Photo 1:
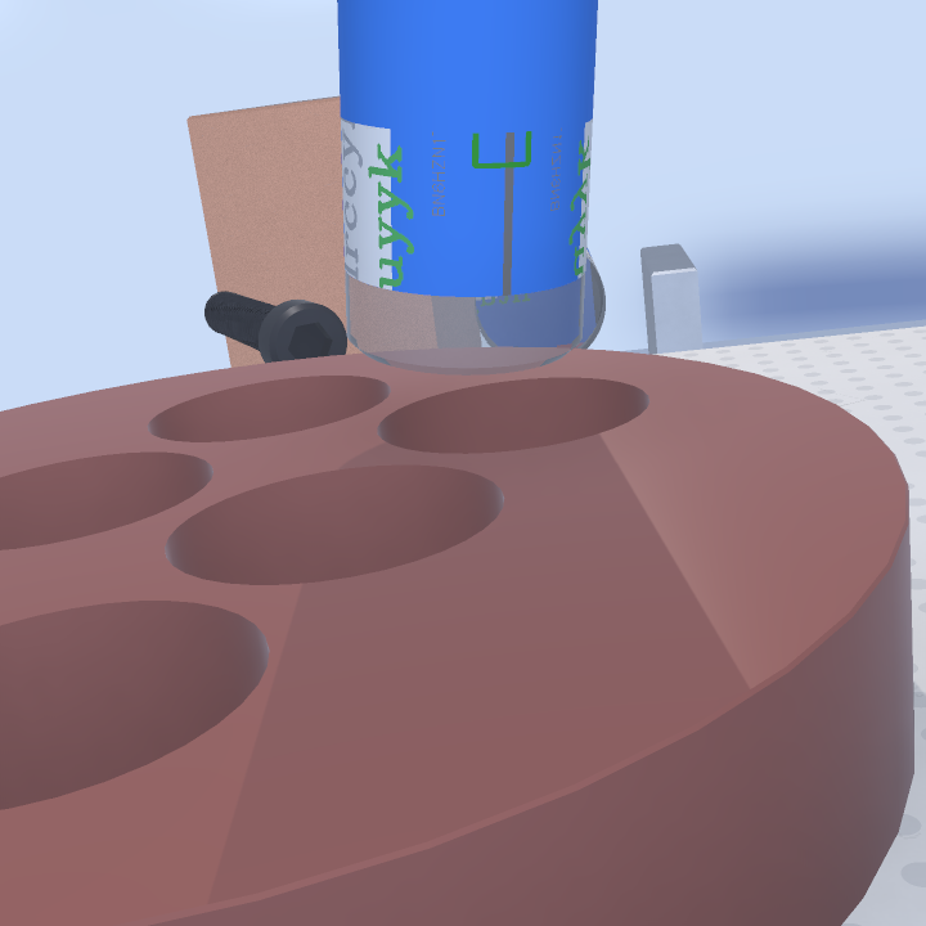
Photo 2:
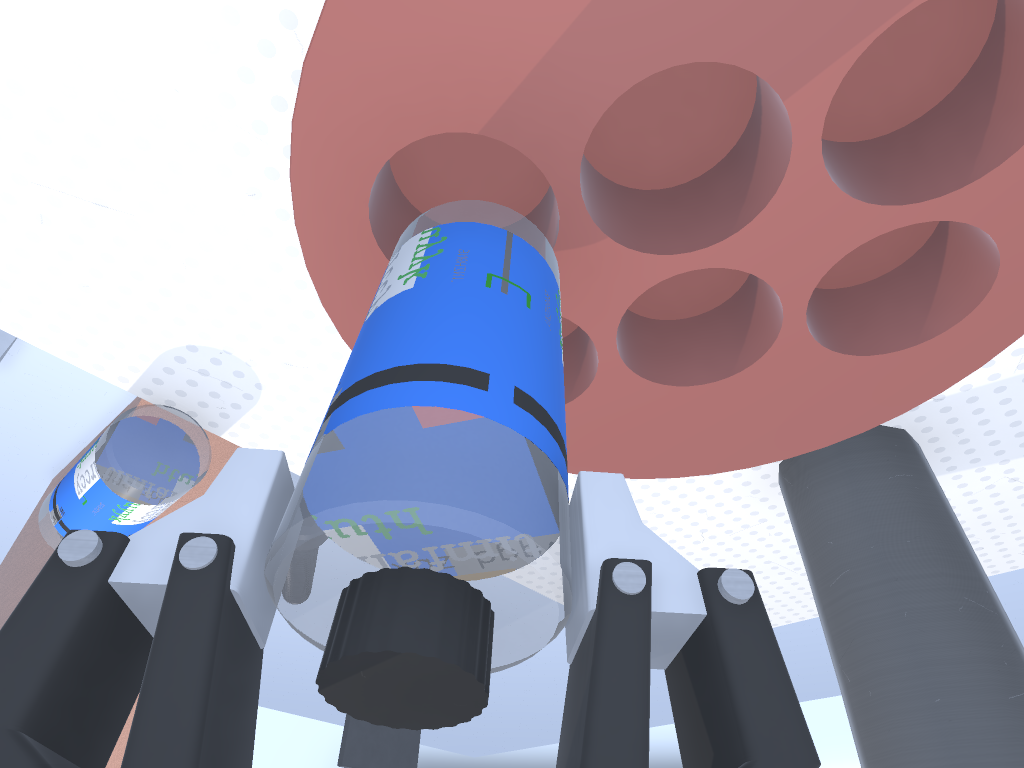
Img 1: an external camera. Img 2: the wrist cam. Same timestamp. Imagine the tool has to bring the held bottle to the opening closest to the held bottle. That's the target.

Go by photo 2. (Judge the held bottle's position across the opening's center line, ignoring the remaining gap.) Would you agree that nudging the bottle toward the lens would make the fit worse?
No

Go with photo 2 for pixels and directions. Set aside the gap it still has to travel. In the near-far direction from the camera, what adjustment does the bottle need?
Move it nearer the camera.

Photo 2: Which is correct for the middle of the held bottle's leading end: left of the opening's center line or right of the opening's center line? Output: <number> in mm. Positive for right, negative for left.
4.8

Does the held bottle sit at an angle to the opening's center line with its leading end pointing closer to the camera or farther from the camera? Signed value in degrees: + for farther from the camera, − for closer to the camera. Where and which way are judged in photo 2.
9

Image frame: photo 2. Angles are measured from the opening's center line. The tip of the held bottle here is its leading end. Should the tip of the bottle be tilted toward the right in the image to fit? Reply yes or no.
no

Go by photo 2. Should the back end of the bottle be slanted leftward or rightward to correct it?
It should be slanted rightward.
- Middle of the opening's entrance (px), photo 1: (512, 412)
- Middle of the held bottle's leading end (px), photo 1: (464, 340)
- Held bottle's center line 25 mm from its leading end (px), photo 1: (465, 215)
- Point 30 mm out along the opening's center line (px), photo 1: (495, 263)
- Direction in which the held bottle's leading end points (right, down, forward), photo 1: [-0.01, 0.92, 0.38]
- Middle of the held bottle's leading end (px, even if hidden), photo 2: (476, 277)
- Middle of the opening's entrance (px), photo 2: (464, 224)
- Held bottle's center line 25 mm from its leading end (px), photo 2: (467, 327)
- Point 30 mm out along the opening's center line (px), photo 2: (456, 291)
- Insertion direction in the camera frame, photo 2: [0.02, -0.75, 0.66]
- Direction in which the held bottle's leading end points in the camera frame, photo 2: [0.04, -0.63, 0.78]
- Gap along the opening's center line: 15.0 mm
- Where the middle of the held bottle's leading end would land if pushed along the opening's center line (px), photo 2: (478, 245)
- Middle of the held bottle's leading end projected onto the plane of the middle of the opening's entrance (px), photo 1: (473, 413)
